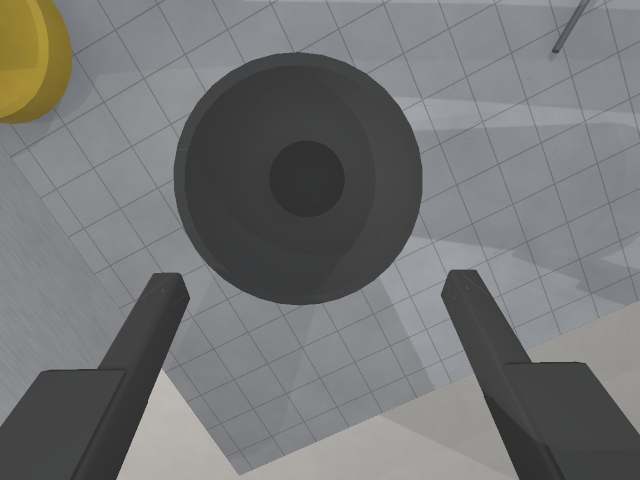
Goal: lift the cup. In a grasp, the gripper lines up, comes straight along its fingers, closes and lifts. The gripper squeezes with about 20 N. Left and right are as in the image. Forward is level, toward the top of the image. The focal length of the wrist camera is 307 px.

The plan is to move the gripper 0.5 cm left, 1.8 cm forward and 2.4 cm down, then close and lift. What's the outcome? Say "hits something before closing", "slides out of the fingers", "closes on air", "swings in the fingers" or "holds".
holds
